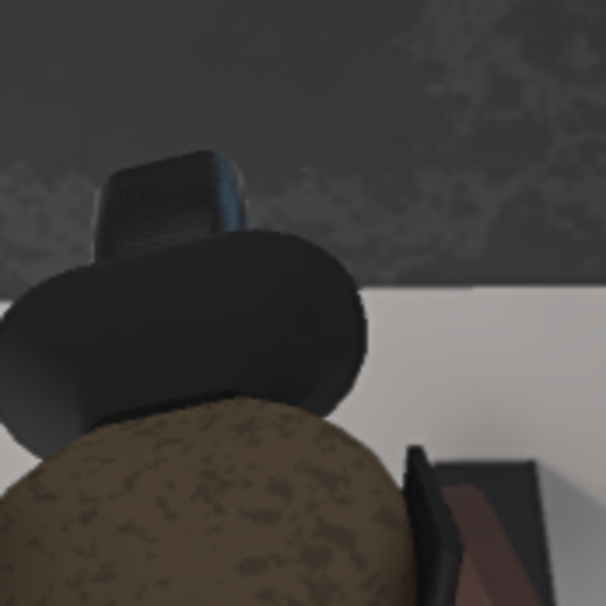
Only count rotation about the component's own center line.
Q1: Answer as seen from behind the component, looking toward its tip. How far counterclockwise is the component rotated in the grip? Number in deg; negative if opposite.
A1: 14
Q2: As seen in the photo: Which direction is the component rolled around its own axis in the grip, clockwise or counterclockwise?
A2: counterclockwise
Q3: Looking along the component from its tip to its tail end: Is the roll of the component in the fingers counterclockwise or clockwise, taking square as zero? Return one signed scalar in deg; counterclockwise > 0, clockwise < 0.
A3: -14
